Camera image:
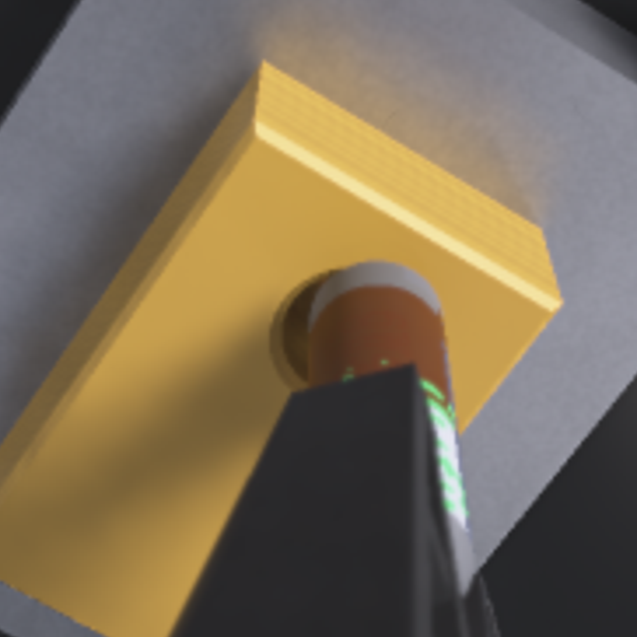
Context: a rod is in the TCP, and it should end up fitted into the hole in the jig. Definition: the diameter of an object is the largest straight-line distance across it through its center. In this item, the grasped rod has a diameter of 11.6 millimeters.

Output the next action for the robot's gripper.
Shift the rod 2.2 mm left and 3.2 mm farther from the camera. Then slide it straight in.
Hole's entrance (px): (351, 341)
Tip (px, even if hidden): (375, 310)
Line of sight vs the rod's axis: 31 deg
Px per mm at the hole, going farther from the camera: 9.9
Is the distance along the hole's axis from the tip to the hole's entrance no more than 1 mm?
Yes
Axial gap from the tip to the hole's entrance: 0.1 mm
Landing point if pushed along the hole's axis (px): (375, 309)
